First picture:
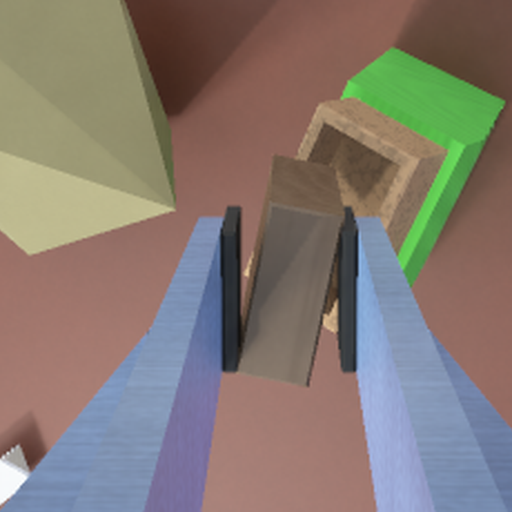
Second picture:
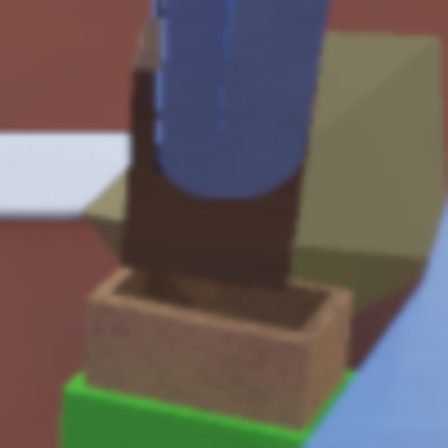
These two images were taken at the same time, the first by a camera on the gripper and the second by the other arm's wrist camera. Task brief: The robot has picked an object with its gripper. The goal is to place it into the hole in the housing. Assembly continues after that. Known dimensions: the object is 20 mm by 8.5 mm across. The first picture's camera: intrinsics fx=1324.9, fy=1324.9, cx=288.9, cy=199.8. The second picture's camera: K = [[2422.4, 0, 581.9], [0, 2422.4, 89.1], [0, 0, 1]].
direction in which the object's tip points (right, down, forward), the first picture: [0.00, -0.19, 0.98]
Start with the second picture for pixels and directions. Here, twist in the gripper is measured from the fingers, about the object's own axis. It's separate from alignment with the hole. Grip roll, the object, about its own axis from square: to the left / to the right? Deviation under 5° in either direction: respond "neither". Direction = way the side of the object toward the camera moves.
left
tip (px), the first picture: (289, 230)
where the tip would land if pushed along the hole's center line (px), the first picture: (299, 227)
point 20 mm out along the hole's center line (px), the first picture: (258, 244)
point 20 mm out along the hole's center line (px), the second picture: (233, 137)
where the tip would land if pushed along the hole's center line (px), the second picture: (207, 278)
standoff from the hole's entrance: 3.1 mm
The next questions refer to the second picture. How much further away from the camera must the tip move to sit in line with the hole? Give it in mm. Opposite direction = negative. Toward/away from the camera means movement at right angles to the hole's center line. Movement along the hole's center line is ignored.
-4.0
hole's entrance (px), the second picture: (222, 293)
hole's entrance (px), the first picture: (326, 219)
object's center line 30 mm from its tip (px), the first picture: (289, 285)
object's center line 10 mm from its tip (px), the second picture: (214, 201)
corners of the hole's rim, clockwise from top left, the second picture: (108, 293), (148, 255), (333, 292), (300, 332)
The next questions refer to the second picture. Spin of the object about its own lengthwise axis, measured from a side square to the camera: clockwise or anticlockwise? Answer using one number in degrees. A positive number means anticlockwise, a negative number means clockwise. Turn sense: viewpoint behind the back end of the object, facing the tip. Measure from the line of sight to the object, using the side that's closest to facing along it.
-4
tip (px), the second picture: (209, 255)
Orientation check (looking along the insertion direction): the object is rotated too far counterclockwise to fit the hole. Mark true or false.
True
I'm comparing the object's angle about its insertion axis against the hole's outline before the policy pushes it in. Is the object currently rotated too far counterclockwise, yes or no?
Yes.
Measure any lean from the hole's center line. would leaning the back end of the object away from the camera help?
yes
